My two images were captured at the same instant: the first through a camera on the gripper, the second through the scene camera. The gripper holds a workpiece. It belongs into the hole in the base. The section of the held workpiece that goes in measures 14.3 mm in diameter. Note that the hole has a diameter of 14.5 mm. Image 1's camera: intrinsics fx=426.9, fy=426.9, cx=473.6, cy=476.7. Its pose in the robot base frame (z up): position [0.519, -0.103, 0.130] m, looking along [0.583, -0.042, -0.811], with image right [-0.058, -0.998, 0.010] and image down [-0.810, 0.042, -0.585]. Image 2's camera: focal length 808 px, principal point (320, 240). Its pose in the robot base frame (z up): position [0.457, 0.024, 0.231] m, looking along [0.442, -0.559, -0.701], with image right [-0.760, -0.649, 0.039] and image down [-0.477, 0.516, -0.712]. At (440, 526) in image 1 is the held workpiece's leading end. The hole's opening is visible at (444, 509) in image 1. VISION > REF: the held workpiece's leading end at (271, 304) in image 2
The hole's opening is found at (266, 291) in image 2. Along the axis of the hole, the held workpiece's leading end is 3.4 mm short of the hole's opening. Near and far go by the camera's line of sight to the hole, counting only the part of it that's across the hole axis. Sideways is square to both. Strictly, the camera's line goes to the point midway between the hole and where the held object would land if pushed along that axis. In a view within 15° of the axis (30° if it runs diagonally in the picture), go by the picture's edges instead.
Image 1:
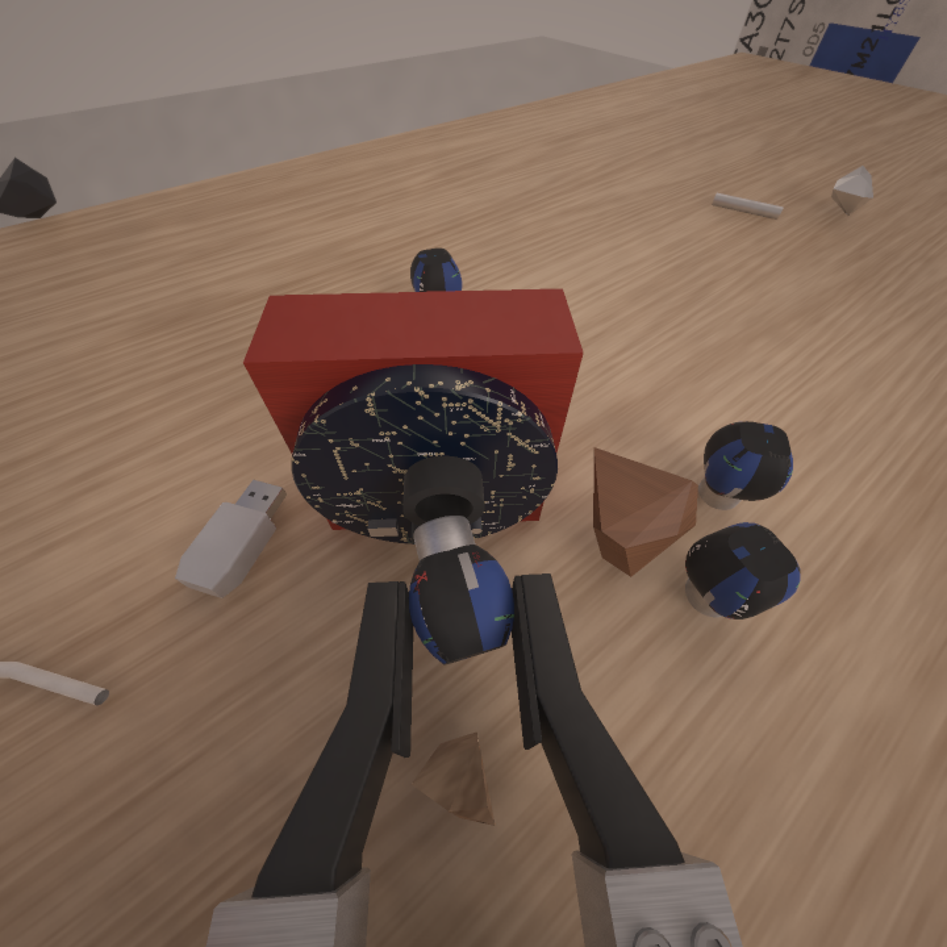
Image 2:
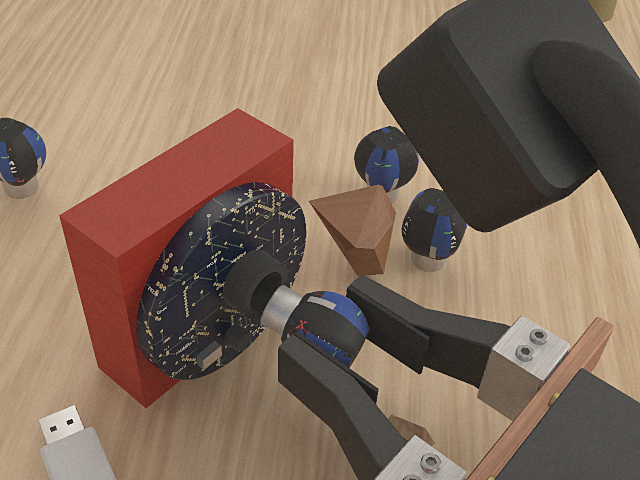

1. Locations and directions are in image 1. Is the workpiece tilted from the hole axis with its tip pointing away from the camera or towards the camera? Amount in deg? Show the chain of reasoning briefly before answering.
If it were straight, the workpiece would be seen about 61° from end-on
It's seen about 72° from end-on
Its rear end leans 72 - 61 = 11° away from the camera, so its tip points towards the camera
Final answer: towards, 11°
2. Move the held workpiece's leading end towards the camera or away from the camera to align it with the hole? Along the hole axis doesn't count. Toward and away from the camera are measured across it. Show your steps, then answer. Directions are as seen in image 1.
Image 1: tip at (440, 526), hole at (444, 509)
Image 2: tip at (271, 304), hole at (266, 291)
Let g be the gap along the axis, d the offset away from image 1's camera, and s the offset to the right in image 1
s ≈ -1.0 mm
In image 1 it looks 4.2 mm out along the axis: 0.85 g + 0.52 d = 4.2
In image 2 it looks 2.2 mm across the axis (down is positive): 0.58 d - 0.82 s = 2.2
Solving: g = 3.5 mm, d = 2.4 mm
Final answer: towards
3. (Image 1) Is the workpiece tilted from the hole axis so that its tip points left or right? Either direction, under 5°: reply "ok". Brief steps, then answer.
Tip at (440, 526)
30 mm back along its center line: (473, 650)
If it were straight, that would be at (442, 652)
The difference has a component of 31.9 px right
At about 4.62 px/mm, that's 31.9 / 4.62 = 6.9 mm
Its rear end leans asin(6.9 / 30) = 13° that way, so its tip points left
Final answer: left
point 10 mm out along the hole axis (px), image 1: (444, 545)
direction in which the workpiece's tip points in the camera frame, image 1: [-0.28, -0.87, 0.40]
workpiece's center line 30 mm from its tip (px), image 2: (354, 351)
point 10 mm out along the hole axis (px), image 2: (289, 307)
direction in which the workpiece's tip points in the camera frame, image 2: [-0.87, -0.47, 0.17]
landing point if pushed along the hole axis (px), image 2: (263, 298)
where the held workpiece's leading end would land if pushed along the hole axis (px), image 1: (440, 515)
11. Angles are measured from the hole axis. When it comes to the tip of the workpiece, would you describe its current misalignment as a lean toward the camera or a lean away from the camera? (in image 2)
Toward
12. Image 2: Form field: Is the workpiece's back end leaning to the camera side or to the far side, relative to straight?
The back end leans 16° to the far side.
